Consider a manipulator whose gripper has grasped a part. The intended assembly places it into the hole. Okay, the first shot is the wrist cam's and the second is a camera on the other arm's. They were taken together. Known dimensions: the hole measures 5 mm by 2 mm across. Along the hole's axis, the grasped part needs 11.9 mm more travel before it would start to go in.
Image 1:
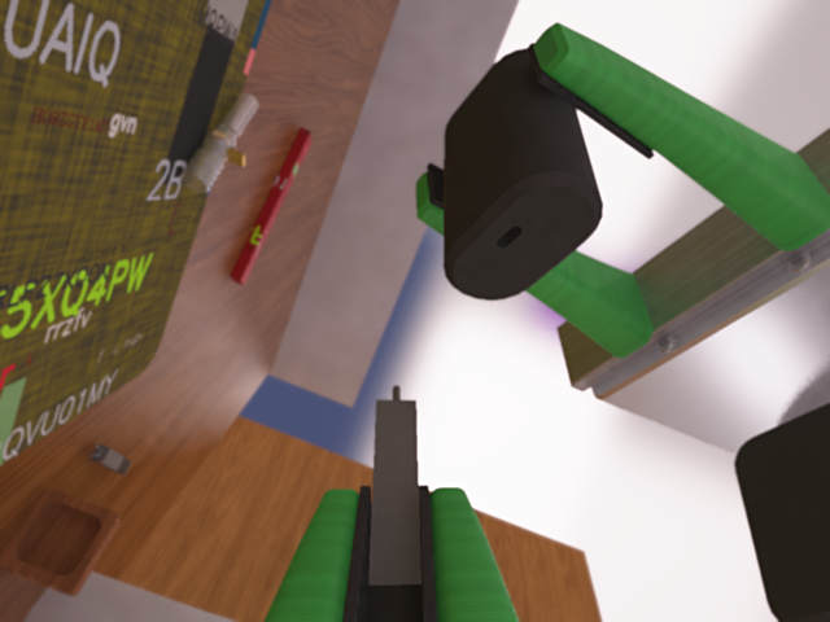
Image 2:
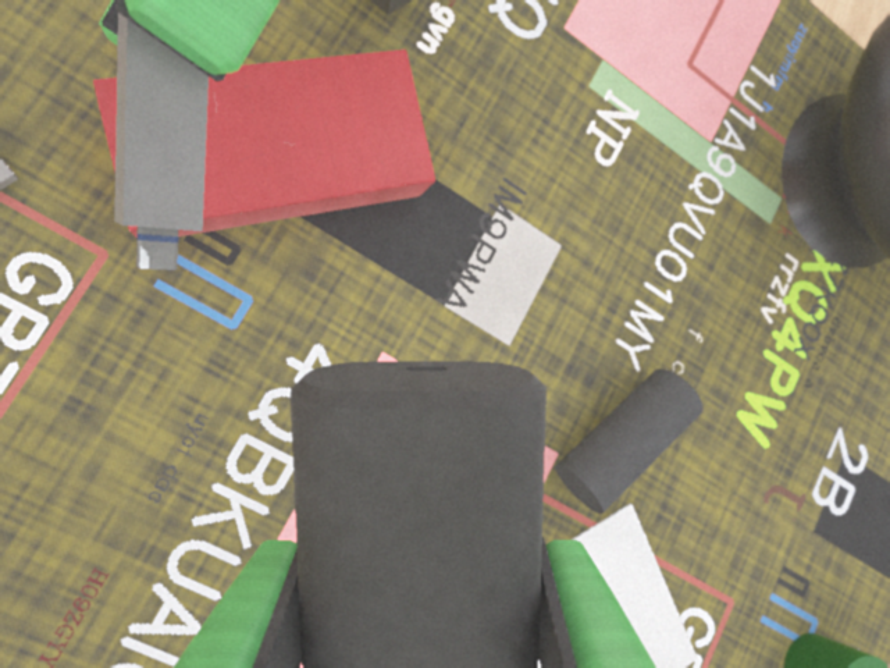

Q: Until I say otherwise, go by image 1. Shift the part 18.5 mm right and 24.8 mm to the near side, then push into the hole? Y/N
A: No. Swing the part's back end 3° left and 5° to the far side, pivoting on its tip. Twist it 34° clockwise, as seen from its back end. Then make that move, and slide it straight in.
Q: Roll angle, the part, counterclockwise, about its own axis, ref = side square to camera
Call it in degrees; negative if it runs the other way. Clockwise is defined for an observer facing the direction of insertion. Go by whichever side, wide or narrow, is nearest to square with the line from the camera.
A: 0
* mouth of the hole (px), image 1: (509, 237)
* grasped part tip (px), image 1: (396, 393)
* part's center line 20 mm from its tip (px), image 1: (395, 496)
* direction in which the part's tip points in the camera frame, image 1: [-0.02, -0.67, 0.74]
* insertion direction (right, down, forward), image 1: [0.04, -0.74, 0.68]
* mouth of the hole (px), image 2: (426, 368)
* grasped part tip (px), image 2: (157, 268)
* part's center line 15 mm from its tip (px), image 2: (160, 133)
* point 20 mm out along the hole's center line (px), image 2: (425, 196)
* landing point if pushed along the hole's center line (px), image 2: (165, 369)
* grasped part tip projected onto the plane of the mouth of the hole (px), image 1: (400, 340)
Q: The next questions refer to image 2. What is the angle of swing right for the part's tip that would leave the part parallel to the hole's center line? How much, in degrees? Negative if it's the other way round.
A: 6
